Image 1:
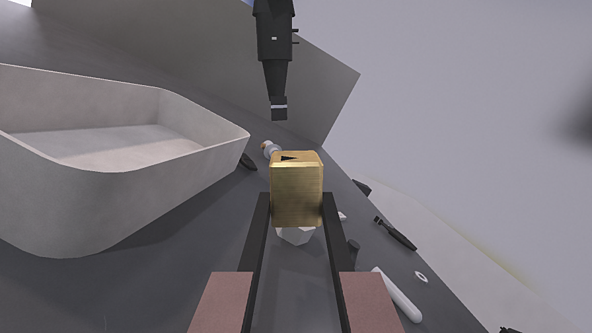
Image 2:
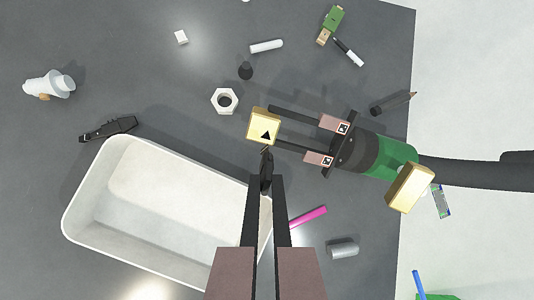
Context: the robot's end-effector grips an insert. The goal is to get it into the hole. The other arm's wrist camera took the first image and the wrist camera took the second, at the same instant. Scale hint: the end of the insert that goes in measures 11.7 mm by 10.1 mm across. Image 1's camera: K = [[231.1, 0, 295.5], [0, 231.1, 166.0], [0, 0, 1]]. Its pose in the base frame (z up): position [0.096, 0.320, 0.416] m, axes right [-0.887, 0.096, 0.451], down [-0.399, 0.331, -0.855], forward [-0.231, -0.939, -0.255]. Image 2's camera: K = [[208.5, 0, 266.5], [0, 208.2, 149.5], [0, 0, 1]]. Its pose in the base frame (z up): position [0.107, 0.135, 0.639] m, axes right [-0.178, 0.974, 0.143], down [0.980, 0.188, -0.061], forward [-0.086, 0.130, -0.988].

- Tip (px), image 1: (277, 120)
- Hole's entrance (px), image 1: (286, 158)
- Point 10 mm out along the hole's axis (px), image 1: (286, 144)
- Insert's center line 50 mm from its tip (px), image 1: (274, 35)
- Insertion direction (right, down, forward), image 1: [0.00, 0.96, 0.29]
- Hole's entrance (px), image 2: (266, 136)
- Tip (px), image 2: (266, 148)
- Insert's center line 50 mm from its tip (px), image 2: (266, 168)
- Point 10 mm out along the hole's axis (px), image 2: (266, 138)
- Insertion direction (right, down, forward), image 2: [0.00, -0.38, 0.92]
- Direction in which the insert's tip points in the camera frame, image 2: [0.00, -0.38, 0.92]
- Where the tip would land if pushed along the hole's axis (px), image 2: (266, 140)
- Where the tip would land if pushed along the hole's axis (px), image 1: (278, 158)

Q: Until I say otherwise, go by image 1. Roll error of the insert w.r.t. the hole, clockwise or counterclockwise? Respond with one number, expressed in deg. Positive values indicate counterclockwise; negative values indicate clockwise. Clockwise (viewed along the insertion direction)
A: 0

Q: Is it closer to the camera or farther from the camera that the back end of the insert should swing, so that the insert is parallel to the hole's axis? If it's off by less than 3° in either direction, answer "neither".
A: neither

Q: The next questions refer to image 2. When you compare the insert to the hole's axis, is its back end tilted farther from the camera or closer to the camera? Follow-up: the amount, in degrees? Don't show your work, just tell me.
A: 0°
